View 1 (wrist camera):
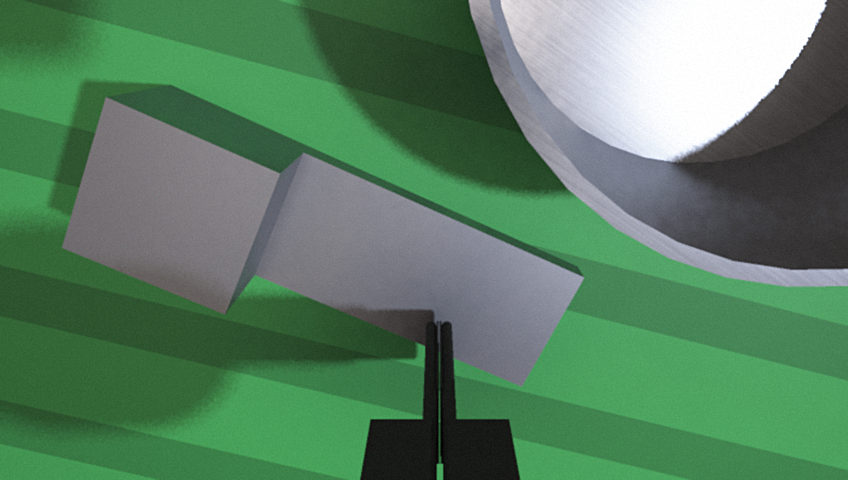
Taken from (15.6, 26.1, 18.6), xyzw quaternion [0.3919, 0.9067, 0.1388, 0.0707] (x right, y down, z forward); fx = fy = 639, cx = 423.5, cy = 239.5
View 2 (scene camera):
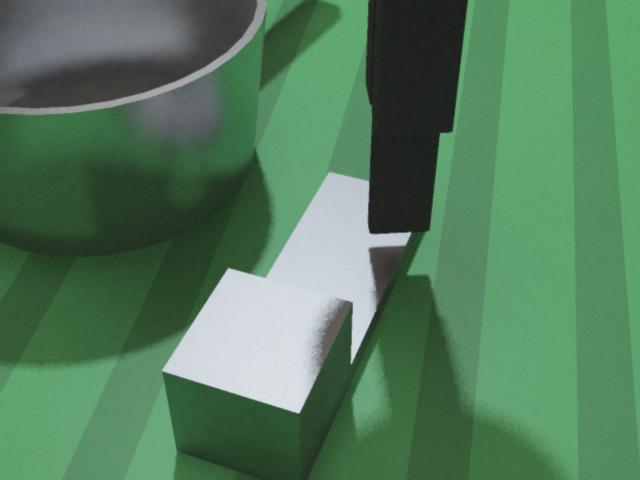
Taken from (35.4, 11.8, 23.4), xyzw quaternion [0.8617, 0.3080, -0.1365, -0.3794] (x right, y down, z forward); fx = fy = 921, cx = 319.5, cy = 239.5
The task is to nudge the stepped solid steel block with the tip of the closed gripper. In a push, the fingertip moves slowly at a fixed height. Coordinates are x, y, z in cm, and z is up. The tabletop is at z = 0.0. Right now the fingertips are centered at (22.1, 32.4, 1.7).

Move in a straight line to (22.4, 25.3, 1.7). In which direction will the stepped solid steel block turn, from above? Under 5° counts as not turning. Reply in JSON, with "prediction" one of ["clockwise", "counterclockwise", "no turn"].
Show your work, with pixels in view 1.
The push goes from (439, 354) to (244, 203).
In view 1, it goes mostly left.
The center of mass is at (278, 221). Projected to the push's height, it's at (275, 225).
The push's line passes through the center of mass.
Pushing left, through the center of mass, slides it with almost no turn.
Answer: {"prediction": "no turn"}

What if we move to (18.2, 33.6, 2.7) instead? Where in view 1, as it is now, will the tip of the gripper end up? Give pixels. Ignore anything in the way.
(573, 307)

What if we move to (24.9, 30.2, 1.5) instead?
(322, 367)

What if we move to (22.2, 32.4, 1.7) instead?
(437, 356)

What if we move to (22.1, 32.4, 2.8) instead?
(439, 373)
